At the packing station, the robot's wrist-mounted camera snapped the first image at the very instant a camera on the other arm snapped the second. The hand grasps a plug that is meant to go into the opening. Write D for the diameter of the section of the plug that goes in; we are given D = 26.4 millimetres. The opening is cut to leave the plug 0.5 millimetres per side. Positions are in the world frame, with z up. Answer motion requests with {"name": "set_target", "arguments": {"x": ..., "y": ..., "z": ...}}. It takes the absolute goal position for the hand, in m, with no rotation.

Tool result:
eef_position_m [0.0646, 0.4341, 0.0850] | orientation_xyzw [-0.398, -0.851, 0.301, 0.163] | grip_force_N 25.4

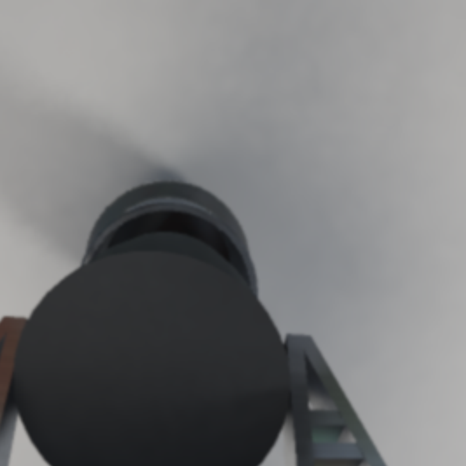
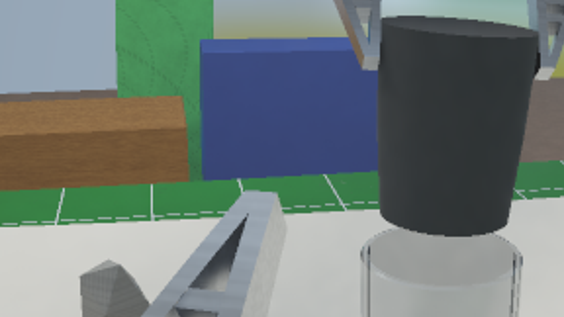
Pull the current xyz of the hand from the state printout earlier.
[0.0646, 0.4341, 0.0850]
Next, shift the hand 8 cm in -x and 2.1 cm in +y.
{"name": "set_target", "arguments": {"x": -0.0154, "y": 0.4551, "z": 0.0850}}
